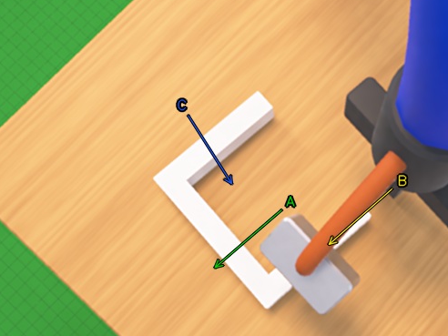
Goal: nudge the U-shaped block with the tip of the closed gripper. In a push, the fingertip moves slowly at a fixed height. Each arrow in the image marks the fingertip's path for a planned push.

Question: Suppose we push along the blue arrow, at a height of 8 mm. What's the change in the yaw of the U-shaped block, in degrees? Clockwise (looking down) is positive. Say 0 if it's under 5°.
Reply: 0
